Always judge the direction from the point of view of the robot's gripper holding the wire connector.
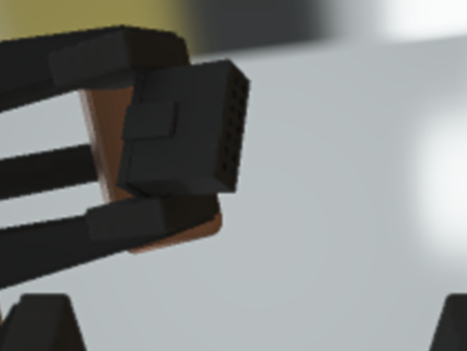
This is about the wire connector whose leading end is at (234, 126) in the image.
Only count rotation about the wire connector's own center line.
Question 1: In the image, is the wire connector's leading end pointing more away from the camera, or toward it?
Toward
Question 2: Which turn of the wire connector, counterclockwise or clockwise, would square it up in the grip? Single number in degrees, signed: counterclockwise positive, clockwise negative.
-28
